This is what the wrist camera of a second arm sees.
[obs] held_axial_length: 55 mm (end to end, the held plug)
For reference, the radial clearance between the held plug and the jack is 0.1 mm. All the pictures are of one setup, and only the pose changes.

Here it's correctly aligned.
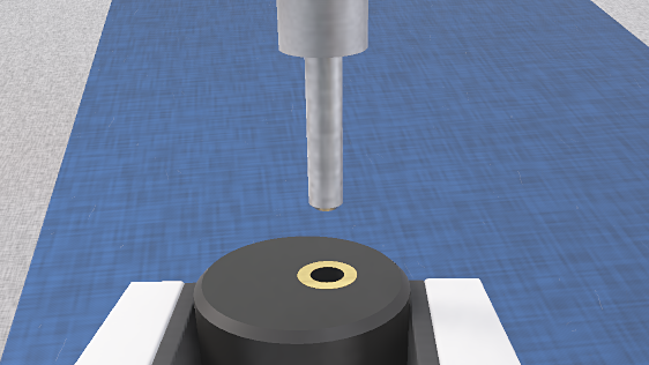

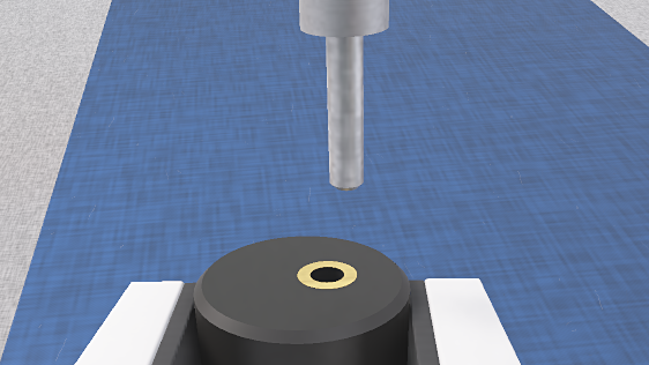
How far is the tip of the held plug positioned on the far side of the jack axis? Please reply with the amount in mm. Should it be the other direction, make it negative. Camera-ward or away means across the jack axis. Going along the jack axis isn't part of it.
1.9
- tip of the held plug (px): [346, 186]
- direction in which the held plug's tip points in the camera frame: [0.03, 0.84, 0.54]

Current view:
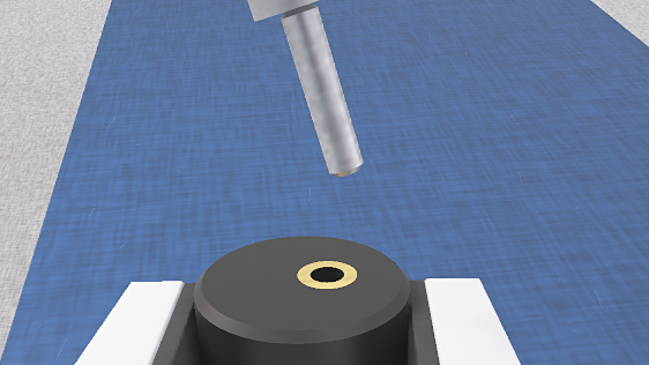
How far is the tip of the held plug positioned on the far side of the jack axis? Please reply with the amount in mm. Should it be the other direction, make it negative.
-1.9
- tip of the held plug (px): [347, 172]
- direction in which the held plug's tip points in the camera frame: [0.30, 0.88, 0.37]

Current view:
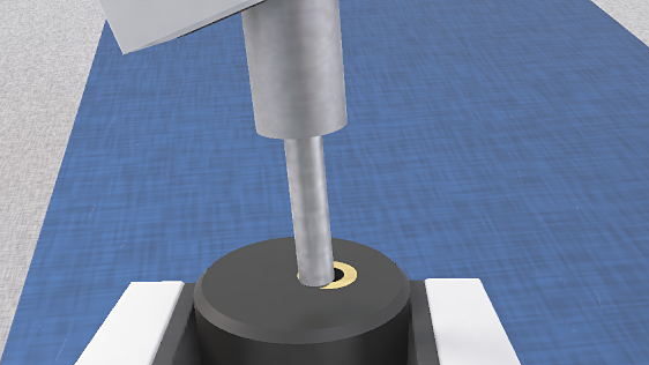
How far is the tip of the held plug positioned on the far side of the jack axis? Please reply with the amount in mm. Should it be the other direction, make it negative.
-7.3
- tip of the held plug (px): [317, 283]
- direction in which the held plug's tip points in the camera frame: [0.09, 0.87, 0.49]

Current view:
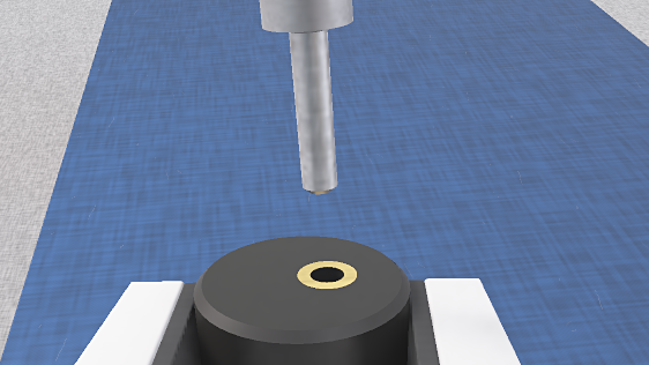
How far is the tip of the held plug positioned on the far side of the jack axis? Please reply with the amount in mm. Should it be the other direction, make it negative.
-1.4
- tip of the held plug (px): [320, 190]
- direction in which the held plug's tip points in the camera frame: [0.07, 0.86, 0.50]

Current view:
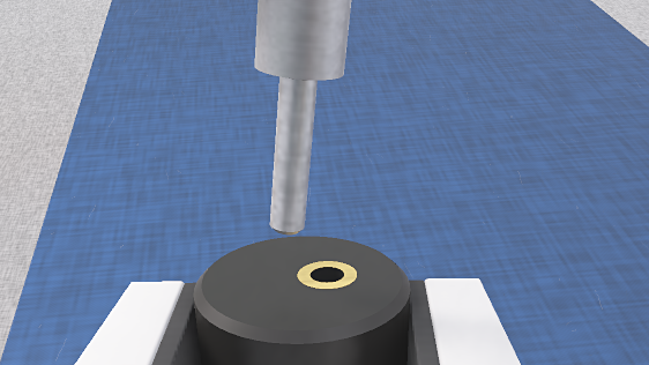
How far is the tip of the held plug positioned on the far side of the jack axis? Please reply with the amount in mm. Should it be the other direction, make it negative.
-2.6
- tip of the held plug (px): [286, 230]
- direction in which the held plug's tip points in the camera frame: [-0.09, 0.87, 0.48]

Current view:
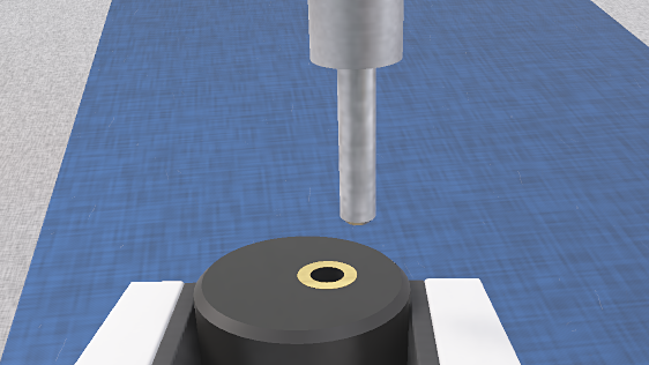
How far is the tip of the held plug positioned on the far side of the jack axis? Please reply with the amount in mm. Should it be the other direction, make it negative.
-3.5
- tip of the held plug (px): [358, 220]
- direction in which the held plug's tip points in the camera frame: [0.03, 0.85, 0.53]

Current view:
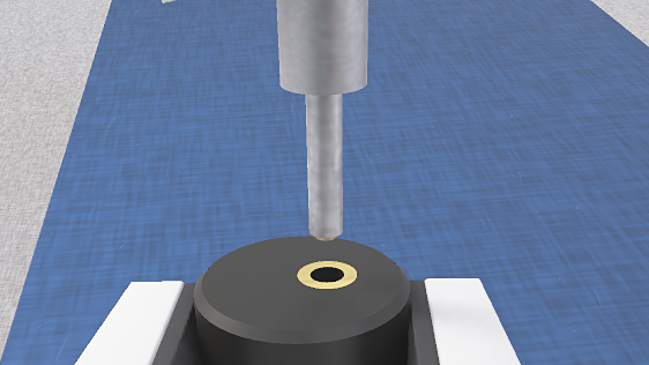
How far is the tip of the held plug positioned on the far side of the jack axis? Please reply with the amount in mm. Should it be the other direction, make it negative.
0.0
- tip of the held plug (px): [326, 235]
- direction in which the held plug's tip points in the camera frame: [0.02, 0.85, 0.52]
